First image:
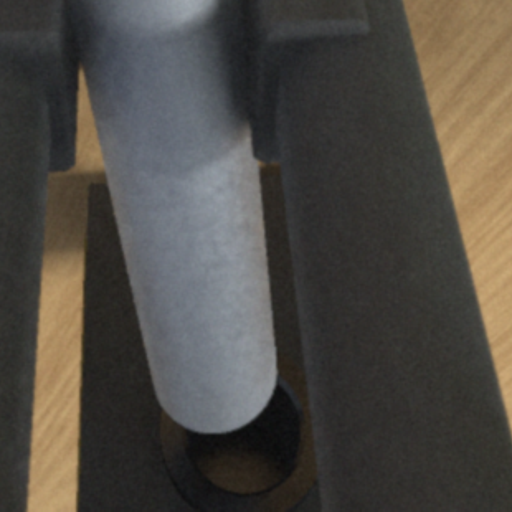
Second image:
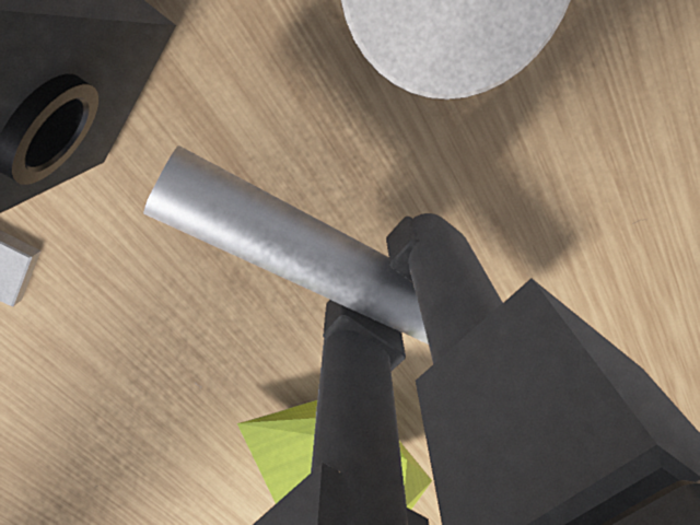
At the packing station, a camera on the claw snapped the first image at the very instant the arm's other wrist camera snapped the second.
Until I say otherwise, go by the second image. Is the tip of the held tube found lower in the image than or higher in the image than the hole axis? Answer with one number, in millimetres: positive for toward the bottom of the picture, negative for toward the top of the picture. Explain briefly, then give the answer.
Tip at (161, 179), hole at (58, 135)
Gap along the axis ≈ 22.0 mm
Pushed straight in, it lands at (68, 116)
Its miss has a component of 20.7 px toward the top of the picture
Scale that way ≈ 4.69 px/mm
Offset = 20.7 / 4.69 = 4.4 mm
Answer: -4.4
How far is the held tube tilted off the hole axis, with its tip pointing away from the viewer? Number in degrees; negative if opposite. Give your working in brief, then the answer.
If it were straight, the held tube would be seen about 81° from end-on
It's seen about 86° from end-on
Its tail end leans 86 - 81 = 5° away from the viewer, so its tip points toward the viewer
Answer: -5
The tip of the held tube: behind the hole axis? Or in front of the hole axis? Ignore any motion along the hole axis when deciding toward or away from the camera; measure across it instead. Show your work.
The second image: tip at (161, 179), hole at (58, 135)
The first image: tip at (214, 369), hole at (243, 426)
Let g be the gap along the axis, d the offset away from the second image's camera, and s the offset downward in the second image
s ≈ -4.4 mm
In the second image it looks 20.0 mm out along the axis: 0.94 g + 0.33 d + 0.01 s = 20.0
In the first image it looks 6.5 mm out along the axis: 0.32 g + 0.9 d - 0.29 s = 6.5
Solving: g = 22.0 mm, d = -2.0 mm
Answer: In front
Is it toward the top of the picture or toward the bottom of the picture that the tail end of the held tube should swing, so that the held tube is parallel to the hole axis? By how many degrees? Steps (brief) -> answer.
Tip at (161, 179)
50 mm back along its center line: (345, 270)
If it were straight, that would be at (336, 296)
The difference has a component of 27.1 px toward the top of the picture
At about 3.78 px/mm, that's 27.1 / 3.78 = 7.2 mm
Its tail end leans asin(7.2 / 50) = 8° that way, so its tip points toward the bottom of the picture
Answer: Down, 8°
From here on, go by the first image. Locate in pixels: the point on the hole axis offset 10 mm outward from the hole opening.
(245, 402)
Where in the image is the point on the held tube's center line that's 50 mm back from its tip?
(177, 136)
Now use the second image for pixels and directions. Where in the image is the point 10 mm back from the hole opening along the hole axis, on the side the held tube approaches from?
(102, 164)
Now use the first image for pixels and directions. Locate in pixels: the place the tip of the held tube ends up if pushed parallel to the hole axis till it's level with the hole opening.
(212, 426)
